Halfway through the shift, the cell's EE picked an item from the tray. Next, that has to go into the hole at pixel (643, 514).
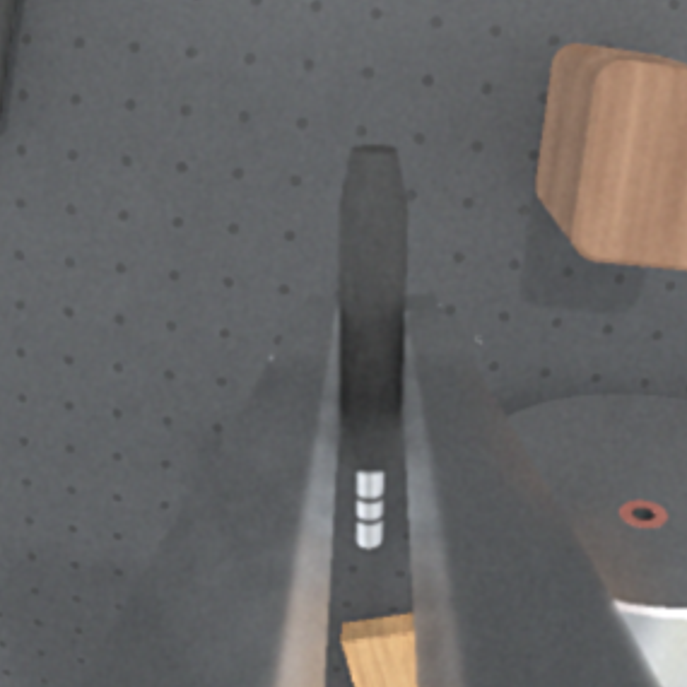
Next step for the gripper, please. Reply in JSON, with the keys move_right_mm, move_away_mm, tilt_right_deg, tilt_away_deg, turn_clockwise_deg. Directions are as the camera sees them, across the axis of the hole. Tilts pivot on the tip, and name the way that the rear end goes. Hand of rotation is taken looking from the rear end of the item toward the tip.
{"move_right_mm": 40.1, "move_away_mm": 21.1, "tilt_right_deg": -1, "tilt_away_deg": 0, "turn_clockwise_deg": 0}
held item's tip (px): [368, 542]
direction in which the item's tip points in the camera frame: [0.00, 0.94, 0.34]
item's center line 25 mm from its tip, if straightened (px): [369, 381]
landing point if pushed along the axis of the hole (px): [368, 571]
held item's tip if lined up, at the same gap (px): [648, 486]
